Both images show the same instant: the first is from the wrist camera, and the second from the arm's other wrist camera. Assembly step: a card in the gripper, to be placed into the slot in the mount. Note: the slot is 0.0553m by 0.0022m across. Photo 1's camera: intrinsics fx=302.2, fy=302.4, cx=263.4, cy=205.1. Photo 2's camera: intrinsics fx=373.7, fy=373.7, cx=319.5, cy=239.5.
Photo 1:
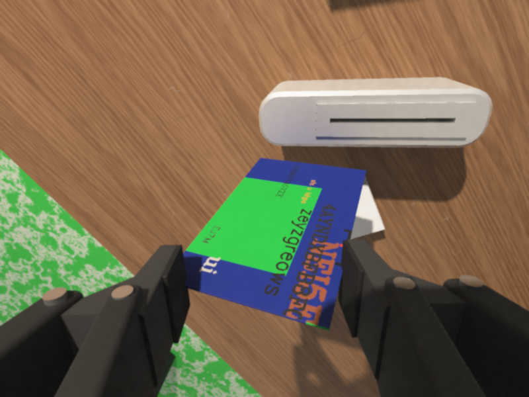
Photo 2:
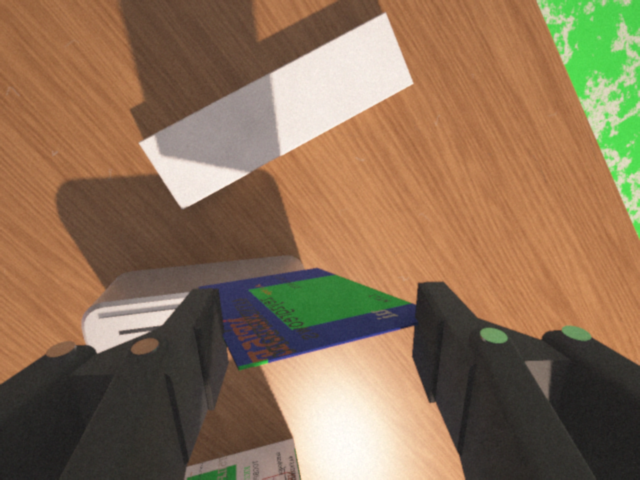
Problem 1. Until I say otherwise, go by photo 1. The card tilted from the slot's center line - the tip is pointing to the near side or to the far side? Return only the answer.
Near side

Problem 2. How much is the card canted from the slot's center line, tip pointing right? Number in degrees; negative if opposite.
13.8

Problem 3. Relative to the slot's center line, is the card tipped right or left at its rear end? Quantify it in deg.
13.8° left

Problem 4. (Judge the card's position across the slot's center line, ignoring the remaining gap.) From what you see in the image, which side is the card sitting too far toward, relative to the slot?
The left

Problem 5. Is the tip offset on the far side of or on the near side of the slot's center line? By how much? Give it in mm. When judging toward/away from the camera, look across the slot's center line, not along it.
8.4 mm to the far side

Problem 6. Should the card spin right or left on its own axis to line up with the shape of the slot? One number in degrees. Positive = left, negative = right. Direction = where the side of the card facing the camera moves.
0.5

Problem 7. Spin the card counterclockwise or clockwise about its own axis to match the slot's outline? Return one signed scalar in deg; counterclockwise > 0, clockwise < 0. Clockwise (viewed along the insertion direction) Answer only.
0.5
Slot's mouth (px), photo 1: (390, 120)
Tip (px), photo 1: (310, 164)
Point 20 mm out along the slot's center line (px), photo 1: (399, 132)
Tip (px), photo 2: (261, 277)
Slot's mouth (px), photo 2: (184, 324)
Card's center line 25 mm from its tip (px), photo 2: (277, 288)
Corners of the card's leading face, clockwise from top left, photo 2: (201, 286), (314, 267), (314, 269), (201, 288)
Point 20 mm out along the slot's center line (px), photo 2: (177, 346)
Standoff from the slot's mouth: 5.7 mm
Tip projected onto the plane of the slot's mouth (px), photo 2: (260, 273)
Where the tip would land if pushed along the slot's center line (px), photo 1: (310, 160)

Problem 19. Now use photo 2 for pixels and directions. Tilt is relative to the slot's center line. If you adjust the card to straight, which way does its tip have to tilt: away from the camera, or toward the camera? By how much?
Toward the camera, 10.2 degrees

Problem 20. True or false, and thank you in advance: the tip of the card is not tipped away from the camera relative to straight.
False

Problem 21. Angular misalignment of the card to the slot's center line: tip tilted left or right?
Left

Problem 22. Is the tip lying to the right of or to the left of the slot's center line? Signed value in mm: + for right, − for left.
31.2
